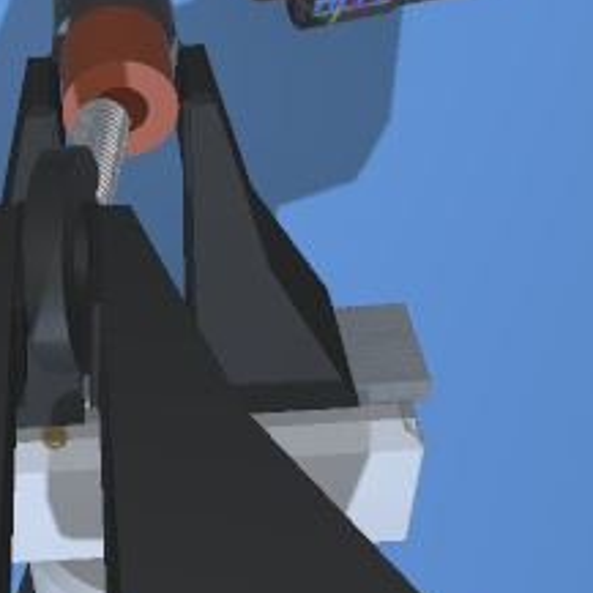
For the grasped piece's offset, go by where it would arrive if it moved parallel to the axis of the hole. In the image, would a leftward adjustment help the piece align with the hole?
No
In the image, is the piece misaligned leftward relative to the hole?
Yes
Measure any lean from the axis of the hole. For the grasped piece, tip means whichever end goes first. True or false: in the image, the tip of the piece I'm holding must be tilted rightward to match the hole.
False
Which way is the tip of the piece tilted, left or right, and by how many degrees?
Right, 10 degrees
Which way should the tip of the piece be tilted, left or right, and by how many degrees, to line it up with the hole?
Left, 10 degrees
